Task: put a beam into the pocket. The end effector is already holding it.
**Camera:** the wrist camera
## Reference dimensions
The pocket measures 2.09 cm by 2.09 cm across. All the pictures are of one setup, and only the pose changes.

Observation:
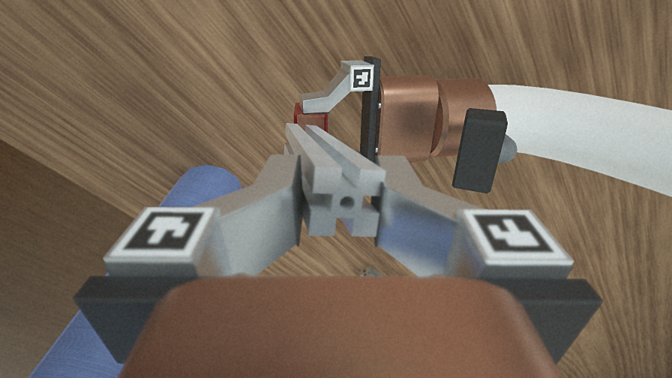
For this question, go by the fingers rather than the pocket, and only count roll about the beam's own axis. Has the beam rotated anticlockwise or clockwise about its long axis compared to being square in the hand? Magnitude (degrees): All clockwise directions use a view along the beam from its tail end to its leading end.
6° clockwise
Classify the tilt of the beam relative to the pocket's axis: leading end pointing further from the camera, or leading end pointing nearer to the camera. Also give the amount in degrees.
11° further
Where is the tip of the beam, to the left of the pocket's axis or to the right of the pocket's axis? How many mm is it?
7 mm left
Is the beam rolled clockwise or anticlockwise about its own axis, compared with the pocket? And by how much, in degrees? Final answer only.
8° clockwise
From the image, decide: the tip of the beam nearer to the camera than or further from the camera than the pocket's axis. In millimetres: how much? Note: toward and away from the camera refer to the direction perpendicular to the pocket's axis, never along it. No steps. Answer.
1 mm nearer
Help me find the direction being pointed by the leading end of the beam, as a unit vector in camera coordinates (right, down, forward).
[-0.21, -0.28, 0.94]

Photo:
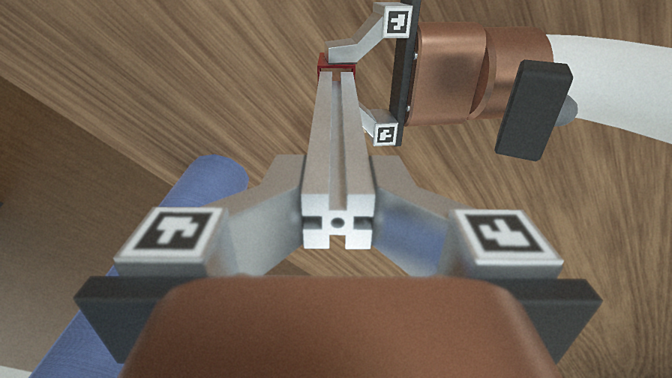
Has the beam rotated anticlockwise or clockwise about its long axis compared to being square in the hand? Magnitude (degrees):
0°
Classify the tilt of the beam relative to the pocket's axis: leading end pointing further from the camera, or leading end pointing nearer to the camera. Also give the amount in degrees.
0°
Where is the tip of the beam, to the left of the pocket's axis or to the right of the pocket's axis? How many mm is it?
0 mm
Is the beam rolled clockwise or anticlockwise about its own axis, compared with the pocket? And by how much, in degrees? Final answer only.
0°
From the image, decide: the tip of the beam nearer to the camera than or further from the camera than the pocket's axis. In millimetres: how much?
0 mm
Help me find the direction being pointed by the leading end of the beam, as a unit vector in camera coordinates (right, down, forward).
[0.00, -0.56, 0.83]

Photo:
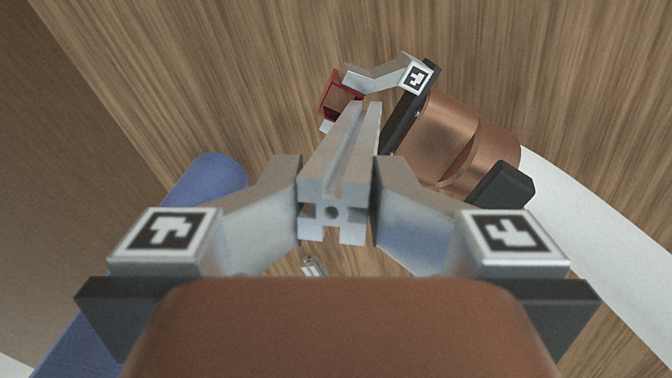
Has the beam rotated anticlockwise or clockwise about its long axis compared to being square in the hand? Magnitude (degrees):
1° clockwise
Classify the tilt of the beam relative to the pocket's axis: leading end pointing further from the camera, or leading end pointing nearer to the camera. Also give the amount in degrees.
7° further
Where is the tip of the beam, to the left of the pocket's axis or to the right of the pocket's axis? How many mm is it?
17 mm right
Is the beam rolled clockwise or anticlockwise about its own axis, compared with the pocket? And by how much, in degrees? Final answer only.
25° anticlockwise
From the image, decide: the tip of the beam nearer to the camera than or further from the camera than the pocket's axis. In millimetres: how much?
6 mm further
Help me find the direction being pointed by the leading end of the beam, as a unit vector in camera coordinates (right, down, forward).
[0.16, -0.41, 0.90]

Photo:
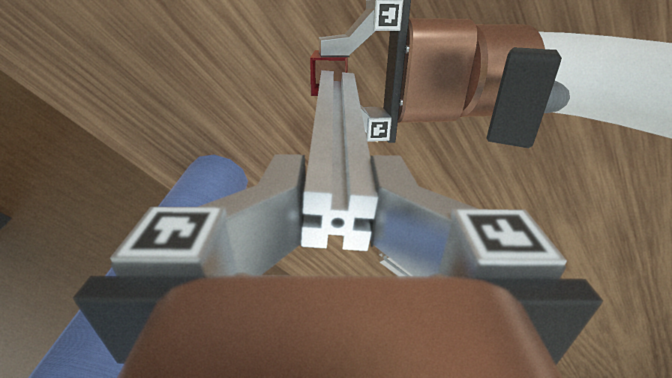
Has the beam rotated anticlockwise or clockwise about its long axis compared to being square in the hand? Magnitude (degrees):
5° clockwise
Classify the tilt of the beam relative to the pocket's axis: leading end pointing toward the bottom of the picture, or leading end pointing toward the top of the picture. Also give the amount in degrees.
4° up
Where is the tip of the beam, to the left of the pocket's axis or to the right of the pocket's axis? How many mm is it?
5 mm right
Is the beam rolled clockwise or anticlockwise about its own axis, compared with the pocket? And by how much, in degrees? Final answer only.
5° clockwise
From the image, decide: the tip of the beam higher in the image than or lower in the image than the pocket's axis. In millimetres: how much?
4 mm lower
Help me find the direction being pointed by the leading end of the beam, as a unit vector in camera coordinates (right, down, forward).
[0.00, -0.56, 0.83]

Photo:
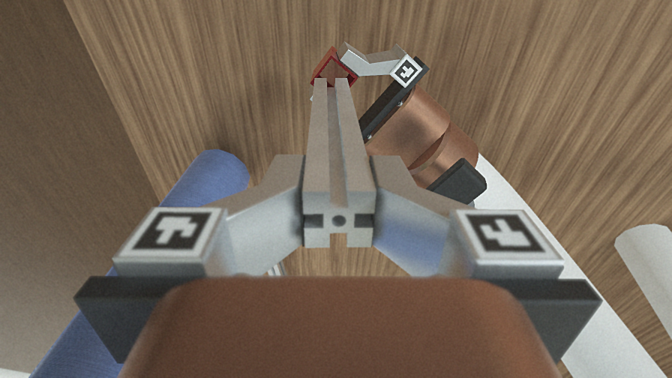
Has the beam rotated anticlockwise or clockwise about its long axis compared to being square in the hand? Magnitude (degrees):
0°
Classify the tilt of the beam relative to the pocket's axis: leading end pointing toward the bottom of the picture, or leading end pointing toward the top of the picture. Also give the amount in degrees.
1° down
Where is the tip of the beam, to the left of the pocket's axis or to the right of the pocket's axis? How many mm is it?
2 mm left
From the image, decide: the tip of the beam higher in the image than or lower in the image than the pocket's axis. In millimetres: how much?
2 mm lower
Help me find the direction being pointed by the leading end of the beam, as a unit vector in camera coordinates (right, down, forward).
[-0.03, -0.53, 0.85]

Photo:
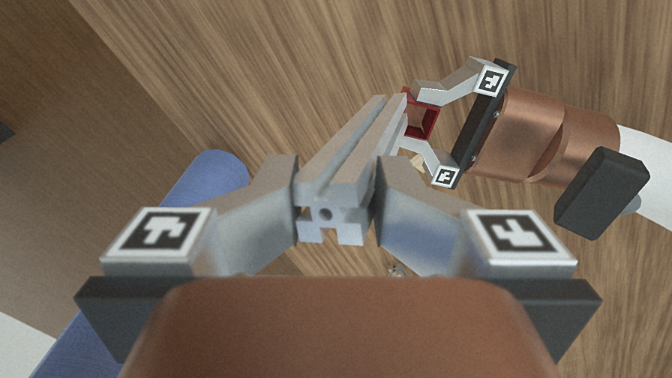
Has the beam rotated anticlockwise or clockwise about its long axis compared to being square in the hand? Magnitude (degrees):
9° anticlockwise
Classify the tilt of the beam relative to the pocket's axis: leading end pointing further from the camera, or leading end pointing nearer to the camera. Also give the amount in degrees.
6° further
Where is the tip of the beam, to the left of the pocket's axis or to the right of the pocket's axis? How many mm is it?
15 mm left
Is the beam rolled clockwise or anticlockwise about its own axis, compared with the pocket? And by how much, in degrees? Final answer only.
22° anticlockwise
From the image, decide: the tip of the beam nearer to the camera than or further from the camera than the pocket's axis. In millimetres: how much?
17 mm nearer
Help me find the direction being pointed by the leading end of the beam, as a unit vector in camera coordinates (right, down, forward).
[0.29, -0.44, 0.85]

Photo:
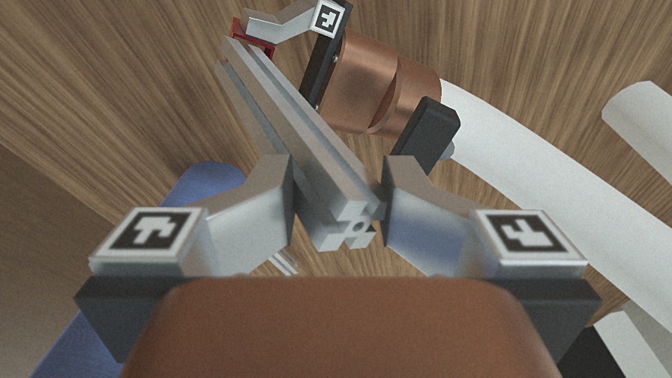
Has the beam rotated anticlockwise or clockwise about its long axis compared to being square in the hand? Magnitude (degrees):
29° clockwise
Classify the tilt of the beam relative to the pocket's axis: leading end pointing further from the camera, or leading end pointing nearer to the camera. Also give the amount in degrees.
4° nearer
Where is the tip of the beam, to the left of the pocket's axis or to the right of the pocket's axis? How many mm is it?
6 mm left
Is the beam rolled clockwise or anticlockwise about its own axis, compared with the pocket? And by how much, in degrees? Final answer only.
4° clockwise
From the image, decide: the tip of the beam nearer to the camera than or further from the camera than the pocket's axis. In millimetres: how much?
2 mm nearer
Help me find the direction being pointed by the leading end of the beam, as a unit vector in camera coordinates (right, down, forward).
[-0.47, -0.63, 0.62]
